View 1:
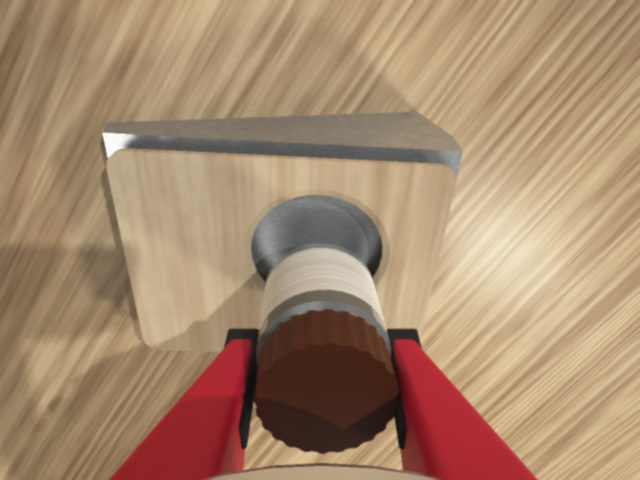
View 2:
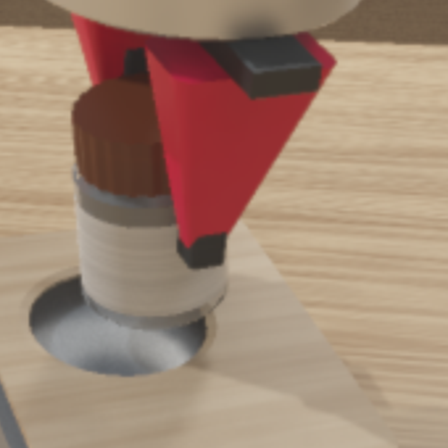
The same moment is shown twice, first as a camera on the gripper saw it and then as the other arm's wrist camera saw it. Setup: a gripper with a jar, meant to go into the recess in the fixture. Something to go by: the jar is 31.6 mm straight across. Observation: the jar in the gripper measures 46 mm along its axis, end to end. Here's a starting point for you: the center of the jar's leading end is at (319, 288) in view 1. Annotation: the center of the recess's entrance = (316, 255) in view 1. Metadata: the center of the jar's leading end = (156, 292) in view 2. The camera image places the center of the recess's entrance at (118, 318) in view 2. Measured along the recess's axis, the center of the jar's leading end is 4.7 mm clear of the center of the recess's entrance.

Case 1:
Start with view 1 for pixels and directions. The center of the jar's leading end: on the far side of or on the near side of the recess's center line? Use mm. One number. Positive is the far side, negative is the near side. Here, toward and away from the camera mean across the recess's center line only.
8.7
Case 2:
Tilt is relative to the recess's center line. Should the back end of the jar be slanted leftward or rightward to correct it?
It should be slanted leftward.
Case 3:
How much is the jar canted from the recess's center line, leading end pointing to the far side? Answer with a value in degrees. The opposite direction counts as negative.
7.5
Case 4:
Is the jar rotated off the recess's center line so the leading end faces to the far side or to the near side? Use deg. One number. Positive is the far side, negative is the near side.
7.5
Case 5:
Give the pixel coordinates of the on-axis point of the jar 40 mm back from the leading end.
(325, 383)
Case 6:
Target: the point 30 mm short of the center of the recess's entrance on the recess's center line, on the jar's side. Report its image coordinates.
(315, 326)
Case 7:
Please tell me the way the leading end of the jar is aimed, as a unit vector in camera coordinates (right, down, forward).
[-0.03, -0.43, 0.90]
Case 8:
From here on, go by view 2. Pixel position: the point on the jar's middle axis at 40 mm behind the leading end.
(146, 131)
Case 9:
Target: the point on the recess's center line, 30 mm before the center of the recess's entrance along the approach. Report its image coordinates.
(129, 199)
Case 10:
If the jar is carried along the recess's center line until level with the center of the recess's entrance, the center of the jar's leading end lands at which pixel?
(154, 310)
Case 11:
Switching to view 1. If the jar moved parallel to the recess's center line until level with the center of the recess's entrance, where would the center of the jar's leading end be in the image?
(319, 279)
